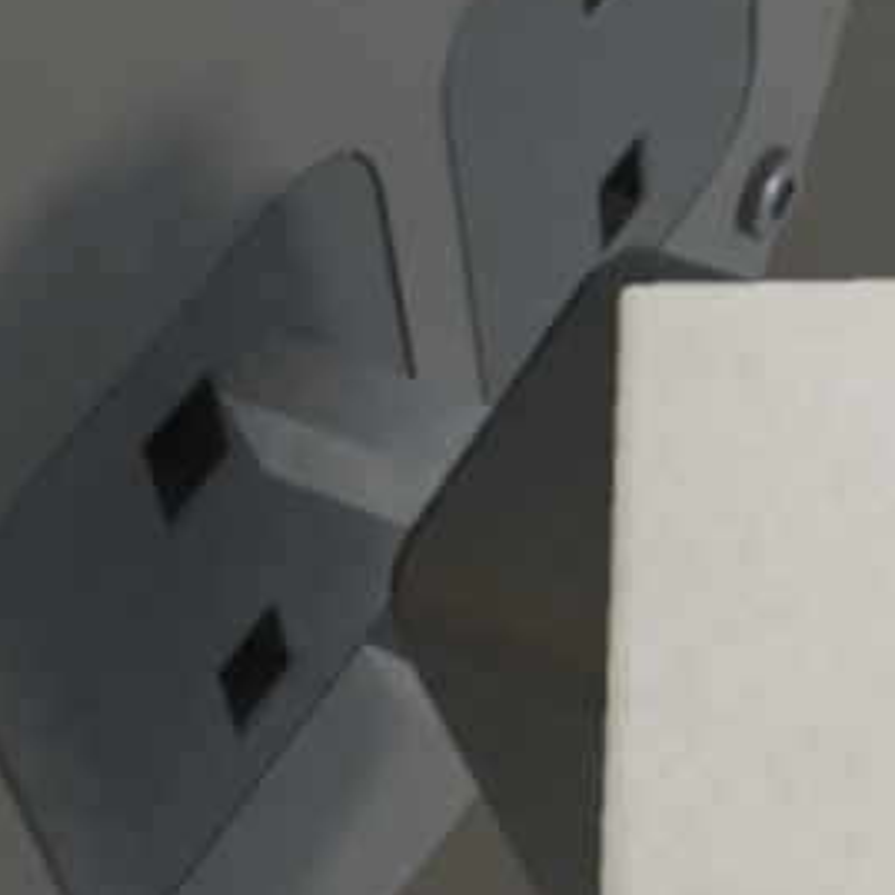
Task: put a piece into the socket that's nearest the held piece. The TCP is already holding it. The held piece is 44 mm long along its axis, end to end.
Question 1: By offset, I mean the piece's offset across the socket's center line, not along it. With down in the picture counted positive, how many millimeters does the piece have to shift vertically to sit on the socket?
4 mm

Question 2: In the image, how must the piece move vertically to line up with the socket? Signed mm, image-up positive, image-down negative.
-4 mm

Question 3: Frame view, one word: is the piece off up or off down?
up

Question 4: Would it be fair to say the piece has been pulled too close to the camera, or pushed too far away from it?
pulled

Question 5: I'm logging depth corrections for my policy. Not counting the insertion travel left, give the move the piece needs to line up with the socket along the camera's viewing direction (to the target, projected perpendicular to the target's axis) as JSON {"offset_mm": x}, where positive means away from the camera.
{"offset_mm": 4}

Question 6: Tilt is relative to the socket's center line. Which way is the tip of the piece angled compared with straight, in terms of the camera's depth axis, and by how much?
Away from the camera, 9°

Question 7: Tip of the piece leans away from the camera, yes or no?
Yes

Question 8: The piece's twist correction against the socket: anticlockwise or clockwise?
The twist correction is clockwise.

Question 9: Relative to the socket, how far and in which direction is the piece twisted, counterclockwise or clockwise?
It's twisted 3° counterclockwise.

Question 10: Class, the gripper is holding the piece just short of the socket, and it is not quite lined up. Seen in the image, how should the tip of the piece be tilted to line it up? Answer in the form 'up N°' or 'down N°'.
up 5°
